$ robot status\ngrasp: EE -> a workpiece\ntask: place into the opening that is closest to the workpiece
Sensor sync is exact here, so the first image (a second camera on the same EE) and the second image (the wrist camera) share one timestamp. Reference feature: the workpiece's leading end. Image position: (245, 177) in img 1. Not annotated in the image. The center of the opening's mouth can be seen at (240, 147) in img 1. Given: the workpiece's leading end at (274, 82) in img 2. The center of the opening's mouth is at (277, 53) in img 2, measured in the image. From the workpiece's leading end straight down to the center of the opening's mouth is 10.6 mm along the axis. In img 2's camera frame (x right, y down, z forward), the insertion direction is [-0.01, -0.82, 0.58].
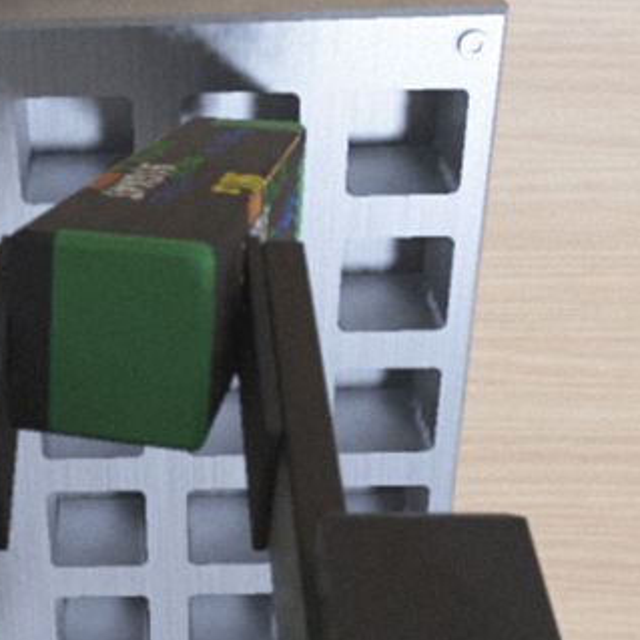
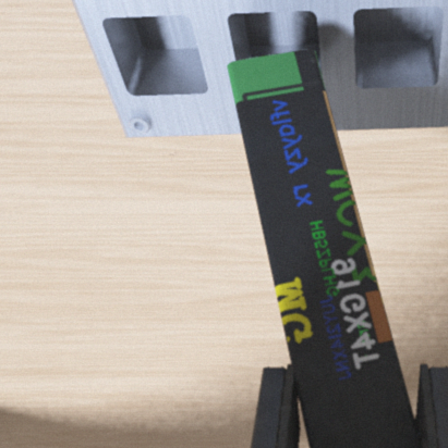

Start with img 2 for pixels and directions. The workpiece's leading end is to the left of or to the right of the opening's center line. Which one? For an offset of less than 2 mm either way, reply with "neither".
neither
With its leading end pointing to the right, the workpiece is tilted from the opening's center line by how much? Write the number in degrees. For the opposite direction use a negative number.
-16.2
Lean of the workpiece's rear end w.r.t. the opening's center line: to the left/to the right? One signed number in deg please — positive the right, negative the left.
+16.2
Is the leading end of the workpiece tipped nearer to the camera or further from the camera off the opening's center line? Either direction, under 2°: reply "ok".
nearer
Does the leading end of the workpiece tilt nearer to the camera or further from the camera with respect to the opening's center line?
nearer
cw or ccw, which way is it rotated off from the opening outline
cw
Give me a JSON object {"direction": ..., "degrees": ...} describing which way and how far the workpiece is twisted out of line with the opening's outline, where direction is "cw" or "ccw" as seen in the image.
{"direction": "cw", "degrees": 1.9}
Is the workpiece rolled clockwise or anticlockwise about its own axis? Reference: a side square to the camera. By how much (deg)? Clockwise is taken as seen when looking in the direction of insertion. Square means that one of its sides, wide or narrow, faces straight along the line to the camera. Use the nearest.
4.4° clockwise
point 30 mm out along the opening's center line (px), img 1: (256, 239)
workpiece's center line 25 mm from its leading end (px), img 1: (219, 208)
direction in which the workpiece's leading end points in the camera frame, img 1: [0.23, -0.16, 0.96]
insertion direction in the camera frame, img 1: [0.01, -0.44, 0.90]
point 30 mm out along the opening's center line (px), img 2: (267, 141)
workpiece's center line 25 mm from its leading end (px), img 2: (298, 183)
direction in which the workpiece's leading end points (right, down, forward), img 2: [-0.23, -0.92, 0.30]
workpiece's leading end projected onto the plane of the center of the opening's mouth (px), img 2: (277, 53)
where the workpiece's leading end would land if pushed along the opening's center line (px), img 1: (240, 147)
